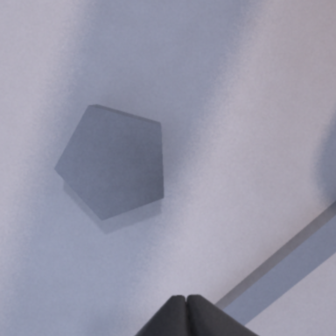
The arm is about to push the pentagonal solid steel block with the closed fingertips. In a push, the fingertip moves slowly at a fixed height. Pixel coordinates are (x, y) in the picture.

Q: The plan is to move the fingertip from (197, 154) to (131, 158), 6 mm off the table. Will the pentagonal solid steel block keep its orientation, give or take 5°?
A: Yes
